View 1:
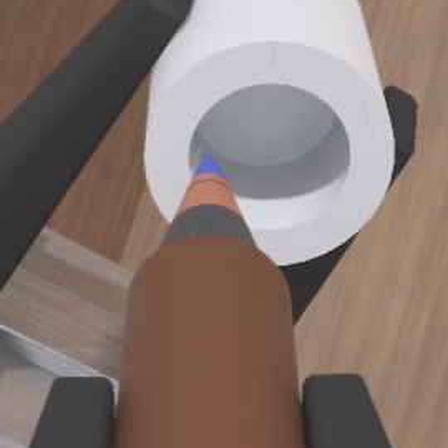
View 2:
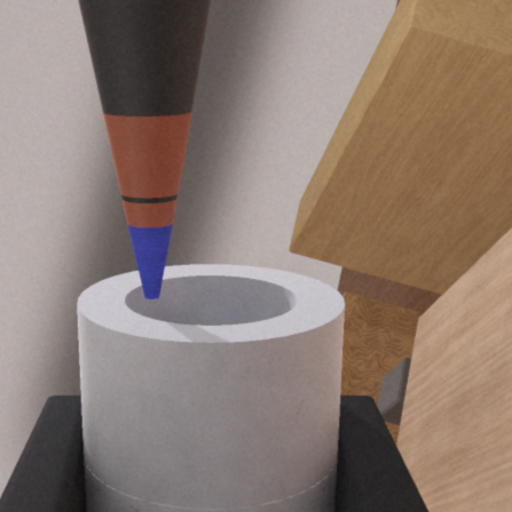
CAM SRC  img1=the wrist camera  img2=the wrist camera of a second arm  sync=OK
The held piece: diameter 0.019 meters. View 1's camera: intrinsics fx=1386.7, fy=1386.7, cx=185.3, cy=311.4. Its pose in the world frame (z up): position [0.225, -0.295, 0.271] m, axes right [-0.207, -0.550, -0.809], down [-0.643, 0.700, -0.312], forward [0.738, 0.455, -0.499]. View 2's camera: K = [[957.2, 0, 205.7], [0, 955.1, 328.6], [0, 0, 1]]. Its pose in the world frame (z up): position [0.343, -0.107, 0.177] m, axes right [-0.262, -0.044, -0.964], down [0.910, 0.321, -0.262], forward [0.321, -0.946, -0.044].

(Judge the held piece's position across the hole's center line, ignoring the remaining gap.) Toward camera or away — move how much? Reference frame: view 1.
0.9 mm away from the camera.
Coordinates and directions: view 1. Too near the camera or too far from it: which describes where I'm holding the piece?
Too near the camera.
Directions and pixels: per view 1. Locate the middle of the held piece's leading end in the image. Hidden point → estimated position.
(208, 160)
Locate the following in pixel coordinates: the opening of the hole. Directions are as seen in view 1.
(269, 158)
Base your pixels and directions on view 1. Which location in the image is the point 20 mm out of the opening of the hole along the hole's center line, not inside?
(275, 228)
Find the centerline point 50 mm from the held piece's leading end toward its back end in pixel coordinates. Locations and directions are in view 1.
(208, 362)
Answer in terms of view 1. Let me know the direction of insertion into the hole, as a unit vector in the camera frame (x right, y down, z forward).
[0.01, -0.54, 0.84]
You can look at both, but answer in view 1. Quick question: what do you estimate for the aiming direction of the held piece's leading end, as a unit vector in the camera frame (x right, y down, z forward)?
[0.01, -0.53, 0.85]
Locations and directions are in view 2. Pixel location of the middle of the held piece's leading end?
(152, 297)
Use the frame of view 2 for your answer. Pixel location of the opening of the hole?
(210, 298)
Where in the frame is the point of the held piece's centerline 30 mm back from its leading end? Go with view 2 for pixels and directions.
(146, 52)
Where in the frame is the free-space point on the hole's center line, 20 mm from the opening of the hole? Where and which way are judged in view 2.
(211, 145)
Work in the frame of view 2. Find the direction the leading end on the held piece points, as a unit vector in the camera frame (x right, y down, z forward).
[0.01, 0.95, 0.31]
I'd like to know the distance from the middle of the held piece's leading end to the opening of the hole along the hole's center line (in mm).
1.4 mm
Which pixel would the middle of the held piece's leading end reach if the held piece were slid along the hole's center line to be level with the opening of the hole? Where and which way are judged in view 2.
(152, 307)
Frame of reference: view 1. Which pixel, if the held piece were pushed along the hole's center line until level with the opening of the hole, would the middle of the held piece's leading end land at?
(208, 156)
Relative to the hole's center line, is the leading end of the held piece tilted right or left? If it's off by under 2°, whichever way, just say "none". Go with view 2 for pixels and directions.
none
